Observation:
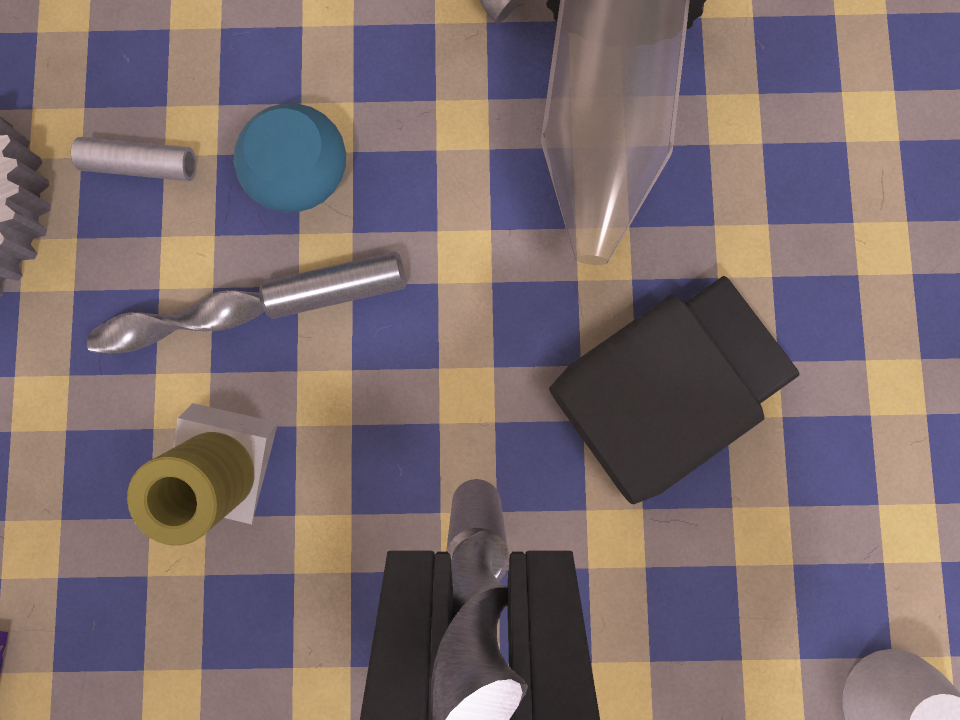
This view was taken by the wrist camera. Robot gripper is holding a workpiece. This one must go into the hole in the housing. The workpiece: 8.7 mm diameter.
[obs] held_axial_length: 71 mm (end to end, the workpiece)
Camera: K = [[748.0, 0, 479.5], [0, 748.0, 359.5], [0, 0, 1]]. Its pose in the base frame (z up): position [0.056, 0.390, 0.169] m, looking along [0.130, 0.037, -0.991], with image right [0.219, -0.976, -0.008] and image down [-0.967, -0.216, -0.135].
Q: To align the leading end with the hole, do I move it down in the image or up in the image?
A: down
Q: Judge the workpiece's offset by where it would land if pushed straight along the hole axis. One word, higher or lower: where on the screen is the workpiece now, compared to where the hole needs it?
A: higher
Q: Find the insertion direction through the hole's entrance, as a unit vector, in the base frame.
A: [0.29, 0.00, -0.96]
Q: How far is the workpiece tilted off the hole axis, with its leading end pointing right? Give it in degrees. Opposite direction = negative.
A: -4
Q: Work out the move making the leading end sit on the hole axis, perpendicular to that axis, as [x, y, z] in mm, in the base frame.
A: [-15.8, 57.7, -4.7]
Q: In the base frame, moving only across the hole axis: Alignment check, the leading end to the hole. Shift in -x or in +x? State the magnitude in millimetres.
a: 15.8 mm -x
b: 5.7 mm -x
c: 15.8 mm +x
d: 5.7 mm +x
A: a
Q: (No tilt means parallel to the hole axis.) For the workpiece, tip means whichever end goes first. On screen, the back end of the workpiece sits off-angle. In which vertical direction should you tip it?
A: Down
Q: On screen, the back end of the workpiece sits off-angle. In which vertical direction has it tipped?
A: Up
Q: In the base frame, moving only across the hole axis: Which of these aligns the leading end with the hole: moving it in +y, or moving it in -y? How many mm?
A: +y, 57.7 mm
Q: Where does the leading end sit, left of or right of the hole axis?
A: right
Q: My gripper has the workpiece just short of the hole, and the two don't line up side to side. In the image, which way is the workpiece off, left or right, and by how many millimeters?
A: Right, 59.9 mm
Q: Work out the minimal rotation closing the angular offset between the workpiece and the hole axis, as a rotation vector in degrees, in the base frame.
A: [-3, -6, -1]
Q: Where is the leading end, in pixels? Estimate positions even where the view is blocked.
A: (476, 502)
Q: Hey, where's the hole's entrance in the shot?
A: (170, 502)
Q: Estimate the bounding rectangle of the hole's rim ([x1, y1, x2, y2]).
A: [145, 477, 195, 526]
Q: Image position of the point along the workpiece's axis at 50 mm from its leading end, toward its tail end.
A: (478, 614)
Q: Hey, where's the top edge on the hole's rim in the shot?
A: (169, 477)
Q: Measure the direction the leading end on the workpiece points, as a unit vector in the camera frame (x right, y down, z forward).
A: [-0.01, -0.06, 1.00]
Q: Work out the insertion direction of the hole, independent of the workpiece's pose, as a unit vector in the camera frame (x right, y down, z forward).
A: [0.07, -0.15, 0.99]
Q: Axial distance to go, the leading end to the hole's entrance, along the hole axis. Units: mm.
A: 7.4 mm
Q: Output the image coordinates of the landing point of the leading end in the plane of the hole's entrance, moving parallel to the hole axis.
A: (479, 488)
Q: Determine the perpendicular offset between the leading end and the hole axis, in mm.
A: 60.0 mm
